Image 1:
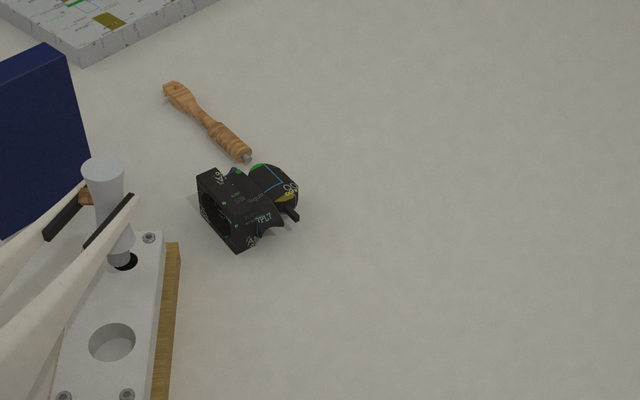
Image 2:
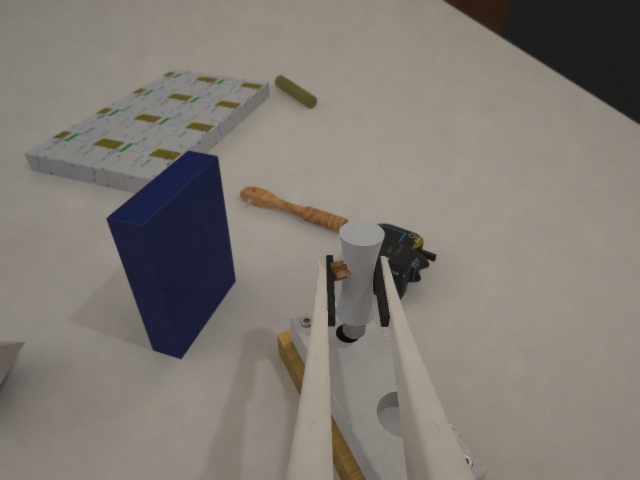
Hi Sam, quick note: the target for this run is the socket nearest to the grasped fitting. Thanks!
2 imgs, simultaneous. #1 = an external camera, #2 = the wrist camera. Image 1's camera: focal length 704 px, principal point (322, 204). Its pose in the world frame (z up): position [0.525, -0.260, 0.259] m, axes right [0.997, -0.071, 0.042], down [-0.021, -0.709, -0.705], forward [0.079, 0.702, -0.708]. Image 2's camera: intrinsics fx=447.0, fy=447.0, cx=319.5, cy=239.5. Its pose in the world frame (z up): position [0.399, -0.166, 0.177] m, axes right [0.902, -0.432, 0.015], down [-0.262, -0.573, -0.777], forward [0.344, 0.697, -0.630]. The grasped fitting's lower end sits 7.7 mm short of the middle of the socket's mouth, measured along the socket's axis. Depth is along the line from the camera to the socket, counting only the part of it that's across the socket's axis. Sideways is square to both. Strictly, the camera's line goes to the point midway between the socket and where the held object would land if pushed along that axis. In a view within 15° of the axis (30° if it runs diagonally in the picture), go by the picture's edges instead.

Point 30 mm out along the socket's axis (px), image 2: (352, 282)
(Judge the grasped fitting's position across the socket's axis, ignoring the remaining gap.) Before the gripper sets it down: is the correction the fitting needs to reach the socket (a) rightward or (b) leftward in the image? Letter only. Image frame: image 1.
a
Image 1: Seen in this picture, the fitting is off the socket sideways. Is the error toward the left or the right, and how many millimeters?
Toward the left, 2 mm
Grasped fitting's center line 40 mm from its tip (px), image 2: (360, 251)
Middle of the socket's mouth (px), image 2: (348, 333)
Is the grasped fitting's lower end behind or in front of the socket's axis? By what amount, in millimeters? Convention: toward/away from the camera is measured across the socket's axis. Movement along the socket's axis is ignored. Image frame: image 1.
In front, 5 mm
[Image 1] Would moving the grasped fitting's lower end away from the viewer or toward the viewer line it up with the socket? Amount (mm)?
Away, 5 mm
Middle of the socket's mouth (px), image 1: (125, 261)
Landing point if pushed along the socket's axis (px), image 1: (122, 271)
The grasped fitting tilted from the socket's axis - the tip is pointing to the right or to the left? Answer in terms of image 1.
Left
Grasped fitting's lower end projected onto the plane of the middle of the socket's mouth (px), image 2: (352, 342)
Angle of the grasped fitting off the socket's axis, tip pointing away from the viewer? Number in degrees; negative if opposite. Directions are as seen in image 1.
-3
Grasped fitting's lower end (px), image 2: (353, 330)
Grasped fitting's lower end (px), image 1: (119, 259)
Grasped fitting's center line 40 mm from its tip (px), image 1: (105, 184)
